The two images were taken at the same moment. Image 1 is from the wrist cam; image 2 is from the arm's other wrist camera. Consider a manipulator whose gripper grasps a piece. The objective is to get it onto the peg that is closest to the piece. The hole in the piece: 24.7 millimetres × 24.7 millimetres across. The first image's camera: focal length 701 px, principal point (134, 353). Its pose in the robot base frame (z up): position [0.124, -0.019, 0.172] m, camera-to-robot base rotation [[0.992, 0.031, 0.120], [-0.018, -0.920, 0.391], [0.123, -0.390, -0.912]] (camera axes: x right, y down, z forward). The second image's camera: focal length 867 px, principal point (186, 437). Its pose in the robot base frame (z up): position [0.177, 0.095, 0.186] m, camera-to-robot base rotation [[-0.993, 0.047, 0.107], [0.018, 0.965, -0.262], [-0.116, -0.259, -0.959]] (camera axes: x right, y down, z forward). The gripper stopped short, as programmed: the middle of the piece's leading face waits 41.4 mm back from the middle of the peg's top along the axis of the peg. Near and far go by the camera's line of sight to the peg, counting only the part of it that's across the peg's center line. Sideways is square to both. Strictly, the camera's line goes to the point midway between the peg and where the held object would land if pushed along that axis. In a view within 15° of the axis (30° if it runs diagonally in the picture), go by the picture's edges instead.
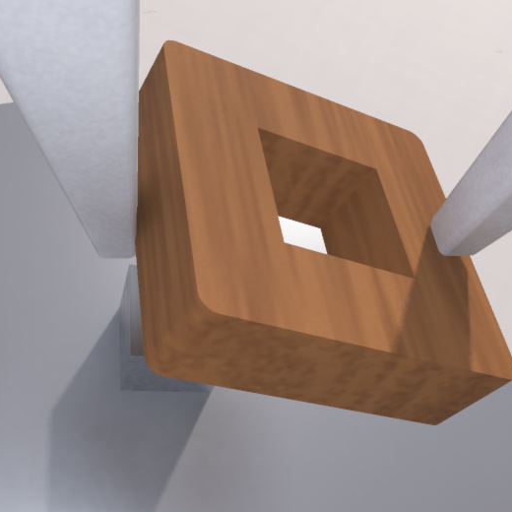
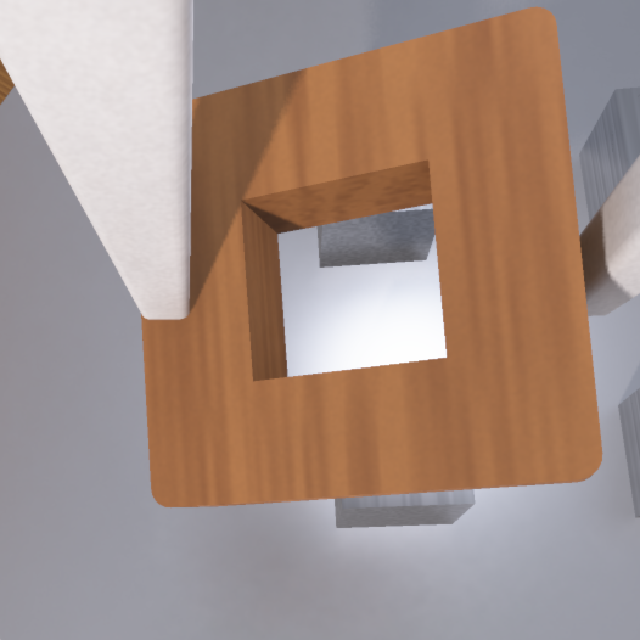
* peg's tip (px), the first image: (180, 310)
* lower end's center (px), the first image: (277, 263)
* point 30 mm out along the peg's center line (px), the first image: (207, 242)
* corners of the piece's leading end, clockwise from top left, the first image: (123, 111), (365, 191), (444, 428), (144, 374)
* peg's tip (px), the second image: (402, 443)
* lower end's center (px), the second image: (365, 300)
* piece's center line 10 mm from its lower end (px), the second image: (349, 285)
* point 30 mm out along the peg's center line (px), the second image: (427, 393)
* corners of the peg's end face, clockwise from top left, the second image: (334, 386), (461, 379), (475, 503), (342, 508)
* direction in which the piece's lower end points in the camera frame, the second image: [0.40, 0.06, 0.91]
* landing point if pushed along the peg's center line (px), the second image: (347, 389)
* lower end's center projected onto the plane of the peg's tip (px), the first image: (222, 354)
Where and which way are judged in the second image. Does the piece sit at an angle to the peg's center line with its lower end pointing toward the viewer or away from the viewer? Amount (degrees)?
16 deg away
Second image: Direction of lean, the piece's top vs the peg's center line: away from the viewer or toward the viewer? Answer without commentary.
toward
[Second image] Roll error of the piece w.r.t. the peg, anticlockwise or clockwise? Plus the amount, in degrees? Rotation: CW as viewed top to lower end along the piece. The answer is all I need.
0 deg
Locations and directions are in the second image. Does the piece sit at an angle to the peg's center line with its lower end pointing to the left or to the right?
right
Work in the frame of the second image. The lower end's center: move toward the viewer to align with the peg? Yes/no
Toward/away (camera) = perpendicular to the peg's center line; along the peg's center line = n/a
yes
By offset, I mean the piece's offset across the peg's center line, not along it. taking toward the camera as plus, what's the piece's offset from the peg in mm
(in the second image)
-7 mm
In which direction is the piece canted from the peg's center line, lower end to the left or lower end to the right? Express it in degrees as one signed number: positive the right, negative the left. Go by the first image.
-11
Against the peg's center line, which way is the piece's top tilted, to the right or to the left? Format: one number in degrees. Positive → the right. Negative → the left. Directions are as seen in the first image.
11
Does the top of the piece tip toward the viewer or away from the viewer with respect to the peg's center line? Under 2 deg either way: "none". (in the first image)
away
